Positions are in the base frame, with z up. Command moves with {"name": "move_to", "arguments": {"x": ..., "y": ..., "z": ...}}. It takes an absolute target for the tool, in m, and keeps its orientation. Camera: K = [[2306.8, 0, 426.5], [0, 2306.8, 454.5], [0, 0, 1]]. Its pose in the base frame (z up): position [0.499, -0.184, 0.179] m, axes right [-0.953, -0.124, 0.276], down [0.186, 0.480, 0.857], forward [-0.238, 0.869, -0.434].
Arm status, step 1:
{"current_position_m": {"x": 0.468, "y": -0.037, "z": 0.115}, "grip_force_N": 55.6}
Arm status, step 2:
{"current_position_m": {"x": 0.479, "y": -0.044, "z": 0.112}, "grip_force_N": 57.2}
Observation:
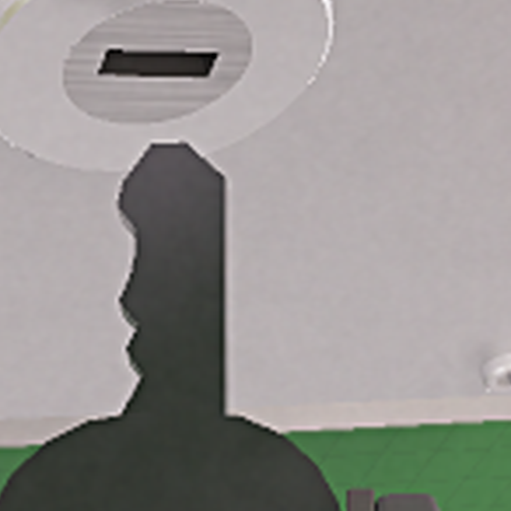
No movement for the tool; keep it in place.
{"name": "move_to", "arguments": {"x": 0.479, "y": -0.044, "z": 0.112}}
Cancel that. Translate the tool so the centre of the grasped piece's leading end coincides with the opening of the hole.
{"name": "move_to", "arguments": {"x": 0.478, "y": -0.044, "z": 0.104}}
